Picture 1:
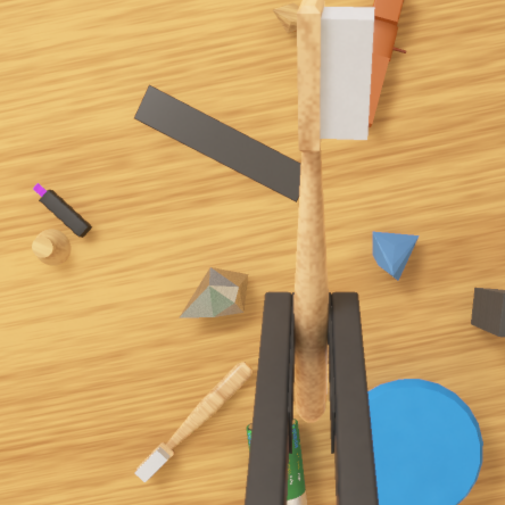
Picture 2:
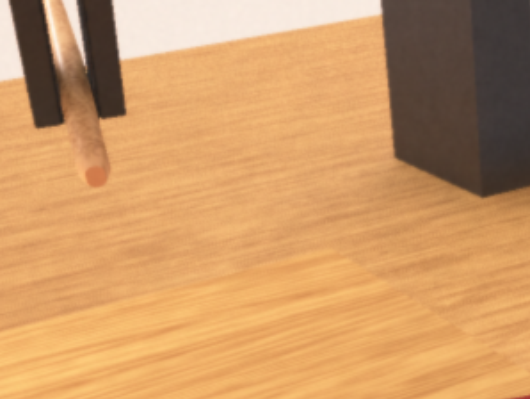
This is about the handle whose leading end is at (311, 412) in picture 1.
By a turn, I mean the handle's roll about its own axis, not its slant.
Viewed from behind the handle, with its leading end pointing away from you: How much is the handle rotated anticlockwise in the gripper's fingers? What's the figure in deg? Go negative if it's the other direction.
-5
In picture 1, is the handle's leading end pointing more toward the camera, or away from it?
away
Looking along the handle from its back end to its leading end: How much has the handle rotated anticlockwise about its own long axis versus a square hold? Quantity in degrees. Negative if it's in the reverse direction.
-5
